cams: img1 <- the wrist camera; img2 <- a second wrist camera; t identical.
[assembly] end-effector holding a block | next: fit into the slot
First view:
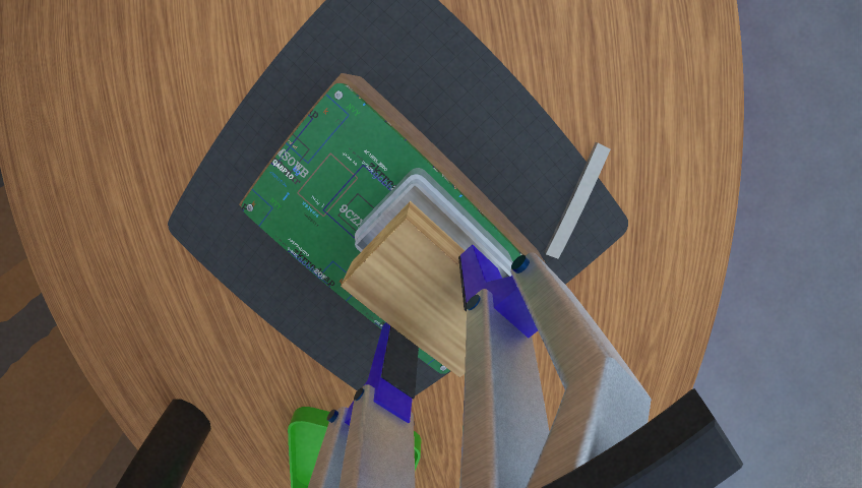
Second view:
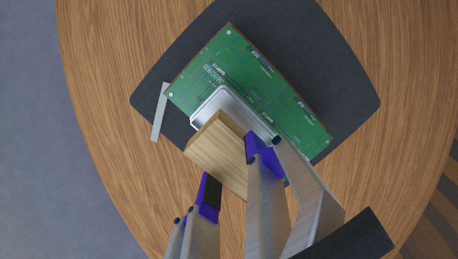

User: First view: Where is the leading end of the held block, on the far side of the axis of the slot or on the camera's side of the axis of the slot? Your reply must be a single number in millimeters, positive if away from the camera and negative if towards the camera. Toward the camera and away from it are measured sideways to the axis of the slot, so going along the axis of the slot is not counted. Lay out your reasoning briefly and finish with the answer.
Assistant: The first view: leading end at (436, 281), slot at (436, 262)
The second view: leading end at (233, 150), slot at (233, 132)
Let g be the gap along the axis, d the offset away from the first view's camera, and s the offset to the right in the first view
s ≈ 0.2 mm
In the first view it looks 7.4 mm out along the axis: 0.43 g + 0.9 d = 7.4
In the second view it looks 13.4 mm out along the axis: 0.4 g - 0.92 d - 0.01 s = 13.4
Solving: g = 25.0 mm, d = -3.7 mm
Final answer: -3.7
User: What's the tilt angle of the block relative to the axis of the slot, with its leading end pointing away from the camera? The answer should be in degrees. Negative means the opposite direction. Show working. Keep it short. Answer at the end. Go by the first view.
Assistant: Leading end at (436, 281)
20 mm back along its center line: (436, 307)
If it were straight, that would be at (436, 307)
The difference has a component of 0.1 px towards the camera
At about 2.39 px/mm, that's 0.1 / 2.39 = 0.0 mm
Its tail end leans asin(0.0 / 20) = 0° that way
Final answer: 0
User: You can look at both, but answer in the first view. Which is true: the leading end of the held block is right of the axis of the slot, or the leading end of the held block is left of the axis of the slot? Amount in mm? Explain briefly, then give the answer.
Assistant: Leading end at (436, 281), slot at (436, 262)
Gap along the axis ≈ 25.0 mm
Pushed straight in, it lands at (436, 255)
Its miss has a component of 0.4 px right
Scale that way ≈ 2.17 px/mm
Offset = 0.4 / 2.17 = 0.2 mm
Final answer: right, 0.2 mm
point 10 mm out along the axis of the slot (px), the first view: (436, 272)
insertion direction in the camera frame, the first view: [0.02, -0.38, 0.92]
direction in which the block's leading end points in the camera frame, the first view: [0.02, -0.38, 0.92]
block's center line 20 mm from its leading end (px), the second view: (233, 164)
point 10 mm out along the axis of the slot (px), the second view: (233, 137)
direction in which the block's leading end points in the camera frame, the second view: [0.02, -0.39, 0.92]
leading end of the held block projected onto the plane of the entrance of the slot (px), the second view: (233, 136)
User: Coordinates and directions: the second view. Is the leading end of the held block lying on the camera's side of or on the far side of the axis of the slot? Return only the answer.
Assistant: far side
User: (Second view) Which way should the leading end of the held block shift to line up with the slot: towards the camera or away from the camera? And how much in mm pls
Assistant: towards, 3.7 mm
